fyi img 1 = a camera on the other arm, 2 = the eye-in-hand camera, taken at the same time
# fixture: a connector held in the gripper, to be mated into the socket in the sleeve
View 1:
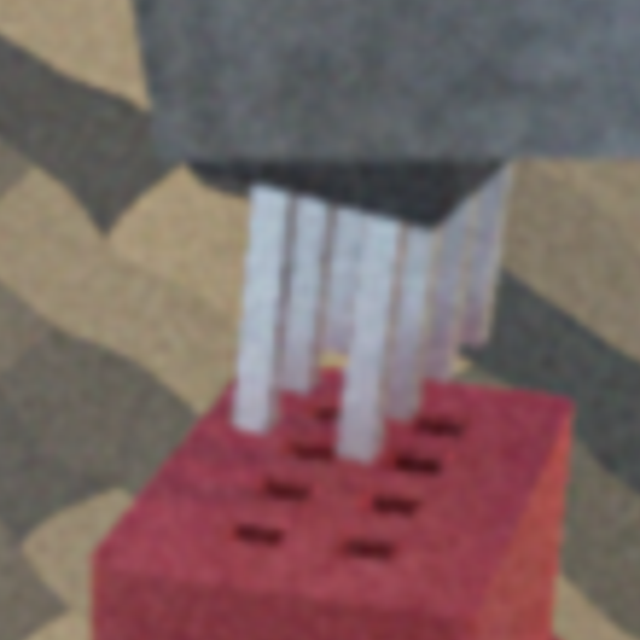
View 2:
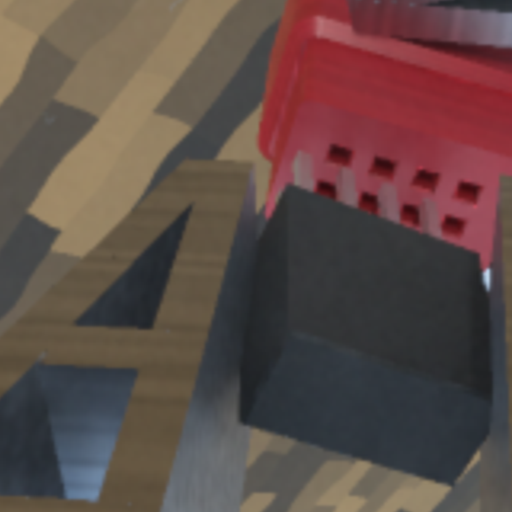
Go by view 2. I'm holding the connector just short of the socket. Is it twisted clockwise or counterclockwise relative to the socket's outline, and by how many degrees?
Clockwise, 8 degrees.
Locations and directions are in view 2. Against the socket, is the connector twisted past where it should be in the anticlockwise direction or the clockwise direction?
clockwise
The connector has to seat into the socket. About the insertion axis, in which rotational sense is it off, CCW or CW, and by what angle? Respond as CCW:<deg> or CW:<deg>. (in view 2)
CW:8
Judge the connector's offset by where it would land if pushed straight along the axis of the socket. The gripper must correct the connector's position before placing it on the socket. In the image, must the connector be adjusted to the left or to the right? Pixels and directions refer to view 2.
To the right
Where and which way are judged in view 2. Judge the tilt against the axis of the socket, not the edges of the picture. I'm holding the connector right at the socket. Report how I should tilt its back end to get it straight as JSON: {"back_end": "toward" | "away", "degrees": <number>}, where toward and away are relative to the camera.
{"back_end": "away", "degrees": 4}
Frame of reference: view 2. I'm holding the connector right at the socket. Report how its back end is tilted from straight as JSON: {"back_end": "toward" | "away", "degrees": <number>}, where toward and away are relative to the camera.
{"back_end": "toward", "degrees": 4}
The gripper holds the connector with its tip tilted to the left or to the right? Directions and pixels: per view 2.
The tip is tilted to the left.
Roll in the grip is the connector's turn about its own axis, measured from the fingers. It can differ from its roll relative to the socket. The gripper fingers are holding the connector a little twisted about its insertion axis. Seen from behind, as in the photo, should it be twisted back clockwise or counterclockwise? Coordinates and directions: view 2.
Counterclockwise
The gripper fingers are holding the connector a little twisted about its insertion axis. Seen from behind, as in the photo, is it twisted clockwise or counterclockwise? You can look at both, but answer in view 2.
Clockwise
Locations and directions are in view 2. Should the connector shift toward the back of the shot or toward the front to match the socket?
Toward the back
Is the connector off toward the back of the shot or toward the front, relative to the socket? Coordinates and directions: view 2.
Toward the front
